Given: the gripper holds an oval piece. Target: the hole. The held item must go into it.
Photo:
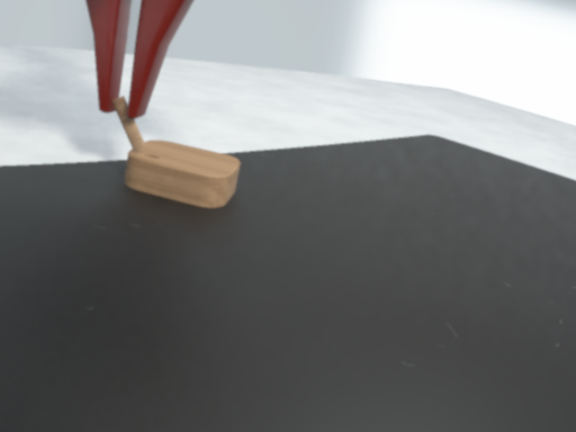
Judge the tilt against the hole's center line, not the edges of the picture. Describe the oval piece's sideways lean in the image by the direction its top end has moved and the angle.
Left, 32°
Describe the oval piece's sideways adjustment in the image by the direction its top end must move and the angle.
Right, 32°
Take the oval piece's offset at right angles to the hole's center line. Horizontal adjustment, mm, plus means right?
6 mm
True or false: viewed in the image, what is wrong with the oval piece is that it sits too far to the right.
False
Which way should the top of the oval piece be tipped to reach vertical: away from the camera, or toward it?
toward
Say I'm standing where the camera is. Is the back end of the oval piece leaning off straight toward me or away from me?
Away
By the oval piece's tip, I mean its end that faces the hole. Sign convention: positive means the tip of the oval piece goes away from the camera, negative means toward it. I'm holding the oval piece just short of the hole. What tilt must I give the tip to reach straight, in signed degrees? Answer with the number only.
14
